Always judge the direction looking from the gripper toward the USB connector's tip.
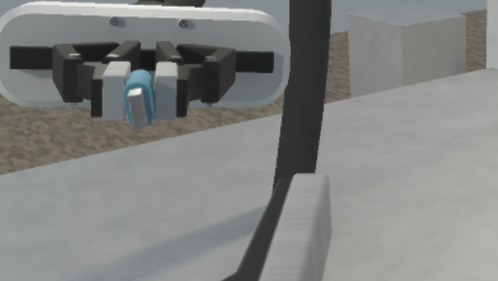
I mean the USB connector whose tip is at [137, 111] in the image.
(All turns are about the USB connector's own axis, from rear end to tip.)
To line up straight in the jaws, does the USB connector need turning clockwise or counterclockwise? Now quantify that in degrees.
11° counterclockwise

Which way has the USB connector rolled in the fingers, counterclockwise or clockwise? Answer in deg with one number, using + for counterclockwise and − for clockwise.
-11
